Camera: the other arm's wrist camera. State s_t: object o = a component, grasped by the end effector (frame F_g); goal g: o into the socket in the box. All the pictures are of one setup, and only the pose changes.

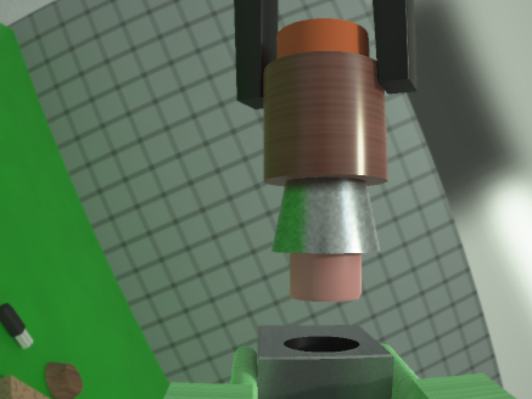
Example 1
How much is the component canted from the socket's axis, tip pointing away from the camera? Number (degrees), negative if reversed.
0
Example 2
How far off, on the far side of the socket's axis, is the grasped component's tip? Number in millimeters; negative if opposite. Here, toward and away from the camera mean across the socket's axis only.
-1.7
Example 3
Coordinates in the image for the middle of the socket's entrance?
(321, 343)
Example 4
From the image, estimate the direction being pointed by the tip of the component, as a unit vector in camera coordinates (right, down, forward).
[-0.01, 1.00, -0.09]

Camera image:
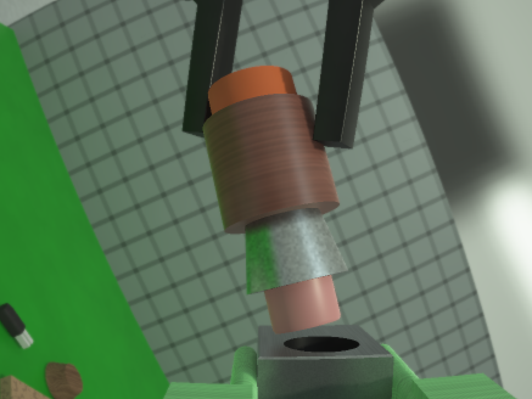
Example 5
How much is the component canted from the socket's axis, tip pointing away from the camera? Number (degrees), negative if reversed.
-6
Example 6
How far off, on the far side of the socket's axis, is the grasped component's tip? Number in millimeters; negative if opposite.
1.7
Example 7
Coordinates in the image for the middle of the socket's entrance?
(321, 343)
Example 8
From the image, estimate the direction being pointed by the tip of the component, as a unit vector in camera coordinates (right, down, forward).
[0.22, 0.95, -0.21]

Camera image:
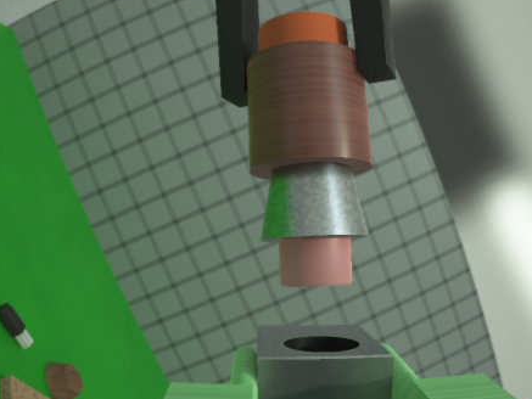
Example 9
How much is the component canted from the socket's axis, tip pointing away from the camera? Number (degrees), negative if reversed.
-3
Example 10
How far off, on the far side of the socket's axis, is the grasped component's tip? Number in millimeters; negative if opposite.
-2.2
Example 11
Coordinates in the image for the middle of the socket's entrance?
(321, 343)
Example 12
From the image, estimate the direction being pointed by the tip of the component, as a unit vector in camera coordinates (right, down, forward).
[0.03, 0.99, -0.15]

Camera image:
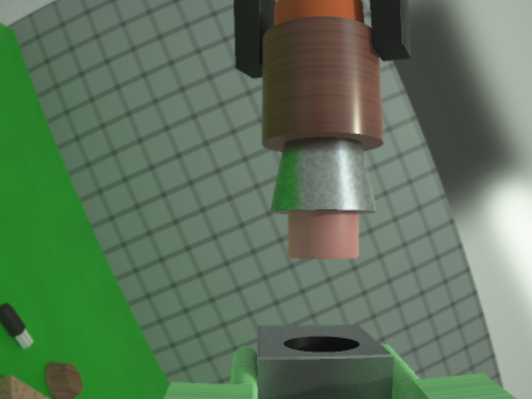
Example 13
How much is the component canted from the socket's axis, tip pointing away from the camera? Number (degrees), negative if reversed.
0
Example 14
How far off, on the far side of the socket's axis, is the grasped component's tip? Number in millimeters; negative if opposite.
0.0
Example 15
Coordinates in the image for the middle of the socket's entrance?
(321, 343)
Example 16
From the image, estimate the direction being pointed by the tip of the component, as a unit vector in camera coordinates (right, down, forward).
[-0.01, 1.00, -0.09]

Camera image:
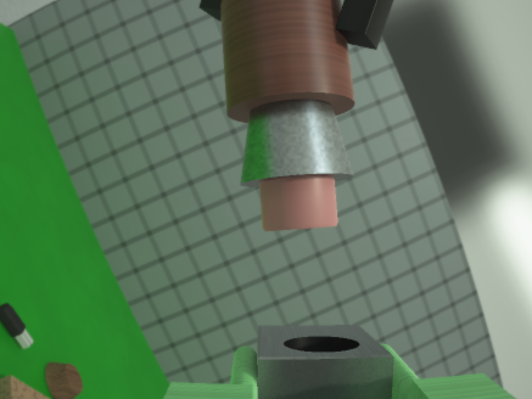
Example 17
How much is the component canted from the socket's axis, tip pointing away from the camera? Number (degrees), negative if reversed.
1
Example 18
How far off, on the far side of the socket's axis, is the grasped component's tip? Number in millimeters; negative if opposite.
-7.4
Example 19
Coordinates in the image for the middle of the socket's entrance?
(321, 343)
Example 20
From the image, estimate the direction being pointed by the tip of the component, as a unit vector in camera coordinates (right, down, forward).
[0.07, 0.99, -0.08]
